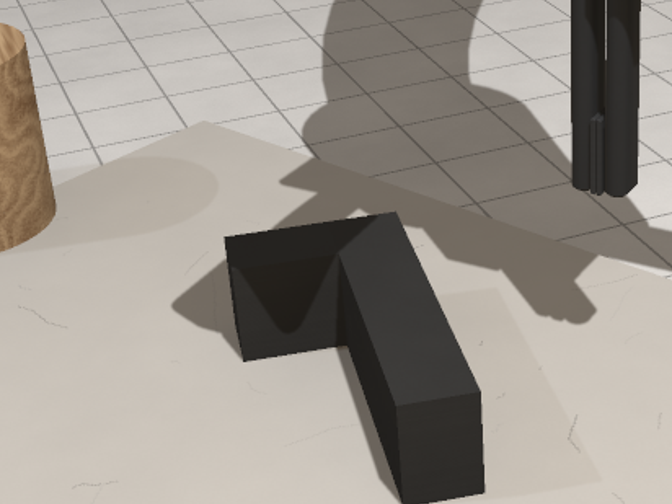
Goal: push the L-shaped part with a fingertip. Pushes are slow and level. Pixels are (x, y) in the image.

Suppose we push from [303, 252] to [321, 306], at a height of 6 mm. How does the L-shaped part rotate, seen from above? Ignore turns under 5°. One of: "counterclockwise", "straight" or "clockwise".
straight
